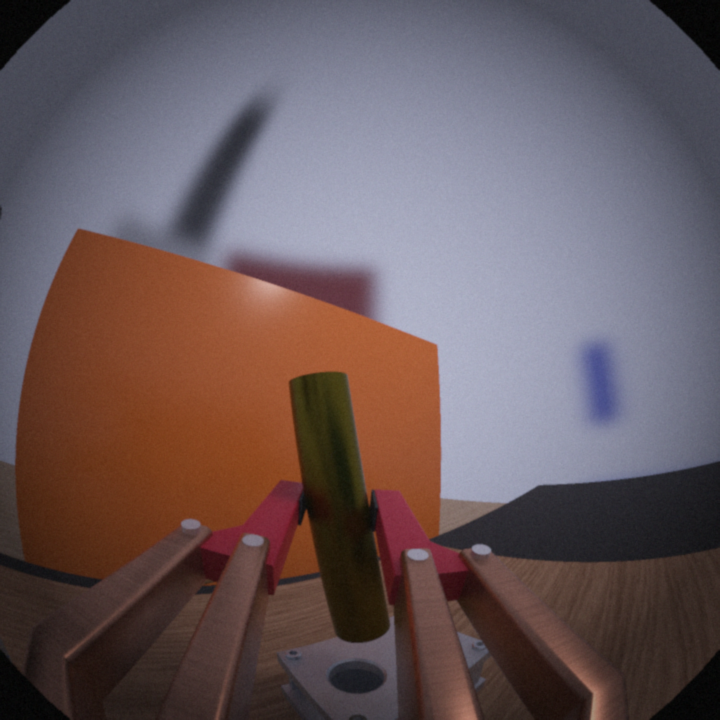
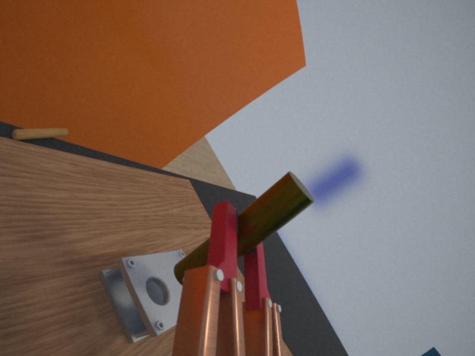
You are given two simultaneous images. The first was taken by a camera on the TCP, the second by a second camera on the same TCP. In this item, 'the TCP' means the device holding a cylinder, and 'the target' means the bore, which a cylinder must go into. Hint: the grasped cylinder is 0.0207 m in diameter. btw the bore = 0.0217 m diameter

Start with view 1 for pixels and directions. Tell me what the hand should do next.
Tilt the cylinder's tail end 10° right, pivoting on its tip. Move the cylinder 2 mm left and 3 mm towards the camera. Then push it straight in.
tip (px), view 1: (362, 626)
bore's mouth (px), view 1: (356, 675)
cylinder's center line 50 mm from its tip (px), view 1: (338, 510)
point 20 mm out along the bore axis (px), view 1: (357, 642)
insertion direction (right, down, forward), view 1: [-0.02, 0.96, -0.29]
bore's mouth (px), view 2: (158, 290)
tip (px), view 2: (186, 275)
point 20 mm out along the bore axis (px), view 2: (177, 281)
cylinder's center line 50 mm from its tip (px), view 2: (239, 236)
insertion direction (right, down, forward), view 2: [-0.81, 0.55, 0.21]
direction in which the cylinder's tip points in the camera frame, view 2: [-0.70, 0.64, 0.33]
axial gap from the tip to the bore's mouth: 27 mm
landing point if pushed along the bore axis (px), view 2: (159, 288)
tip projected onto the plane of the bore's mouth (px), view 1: (360, 671)
